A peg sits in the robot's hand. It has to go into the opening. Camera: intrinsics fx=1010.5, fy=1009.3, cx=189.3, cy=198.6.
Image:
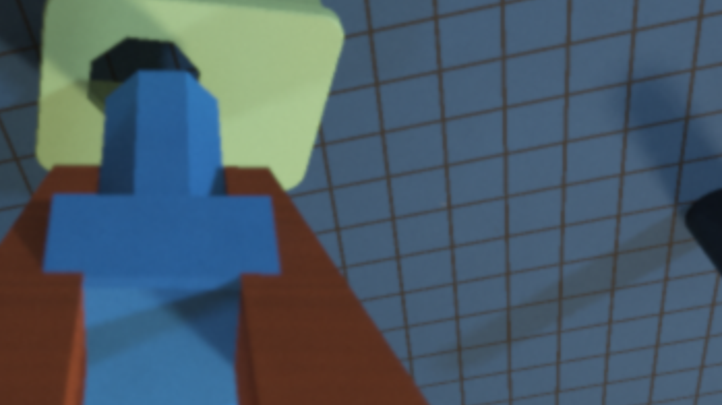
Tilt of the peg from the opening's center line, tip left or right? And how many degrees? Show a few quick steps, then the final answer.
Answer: Tip at (161,114)
50 mm back along its center line: (161,319)
If it were straight, that would be at (171,327)
The difference has a component of 10.0 px left
At about 7.19 px/mm, that's 10.0 / 7.19 = 1.4 mm
Its tail end leans asin(1.4 / 50) = 2° that way, so its tip points right
Answer: right, 2 degrees
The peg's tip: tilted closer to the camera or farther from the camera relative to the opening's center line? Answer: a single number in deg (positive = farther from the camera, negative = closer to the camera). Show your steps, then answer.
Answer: Tip at (161,114)
50 mm back along its center line: (161,319)
If it were straight, that would be at (171,327)
The difference has a component of 8.1 px closer to the camera
At about 4.82 px/mm, that's 8.1 / 4.82 = 1.7 mm
Its tail end leans asin(1.7 / 50) = 2° that way, so its tip points farther from the camera
Answer: 2
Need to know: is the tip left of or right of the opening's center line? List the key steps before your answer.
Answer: Tip at (161,114), opening at (143,85)
Gap along the axis ≈ 6.3 mm
Pushed straight in, it lands at (160,93)
Its miss has a component of 17.1 px right
Scale that way ≈ 5.53 px/mm
Offset = 17.1 / 5.53 = 3.1 mm
Answer: right
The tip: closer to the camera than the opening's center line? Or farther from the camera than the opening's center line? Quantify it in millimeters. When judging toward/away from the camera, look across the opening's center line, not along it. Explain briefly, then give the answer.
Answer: Tip at (161,114), opening at (143,85)
Gap along the axis ≈ 6.3 mm
Pushed straight in, it lands at (160,93)
Its miss has a component of 8.8 px farther from the camera
Scale that way ≈ 4.55 px/mm
Offset = 8.8 / 4.55 = 1.9 mm
Answer: farther, 1.9 mm
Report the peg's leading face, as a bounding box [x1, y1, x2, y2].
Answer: [113, 73, 210, 153]
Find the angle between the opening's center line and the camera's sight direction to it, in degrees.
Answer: 35 degrees
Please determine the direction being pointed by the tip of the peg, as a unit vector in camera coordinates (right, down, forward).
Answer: [-0.02, -0.63, 0.77]
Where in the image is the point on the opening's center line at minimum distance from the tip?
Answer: (143,106)
